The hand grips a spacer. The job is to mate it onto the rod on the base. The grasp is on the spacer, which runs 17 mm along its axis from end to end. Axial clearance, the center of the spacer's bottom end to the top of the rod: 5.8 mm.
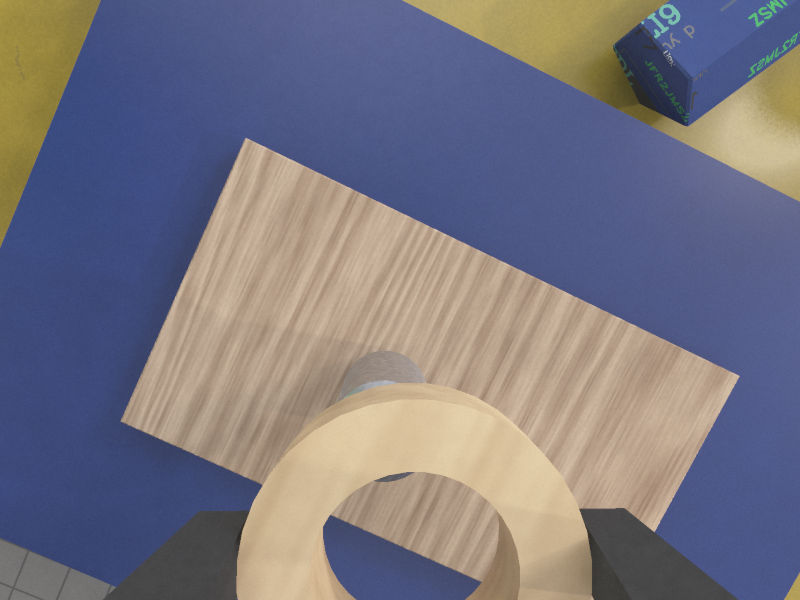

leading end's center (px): (411, 530)
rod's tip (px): (383, 435)
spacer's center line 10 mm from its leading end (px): (413, 556)
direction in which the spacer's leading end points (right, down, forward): [-0.01, -0.01, 1.00]
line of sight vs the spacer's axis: 20.9°
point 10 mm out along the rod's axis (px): (382, 457)
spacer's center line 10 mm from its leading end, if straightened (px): (413, 563)
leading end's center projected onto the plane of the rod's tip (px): (410, 514)
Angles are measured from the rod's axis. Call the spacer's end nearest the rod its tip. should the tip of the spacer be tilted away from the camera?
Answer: no
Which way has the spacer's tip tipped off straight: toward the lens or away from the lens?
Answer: Away from the lens, by 6.2°.
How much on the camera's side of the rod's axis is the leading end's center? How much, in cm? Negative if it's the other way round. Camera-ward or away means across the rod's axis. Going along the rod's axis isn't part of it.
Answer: -1.43
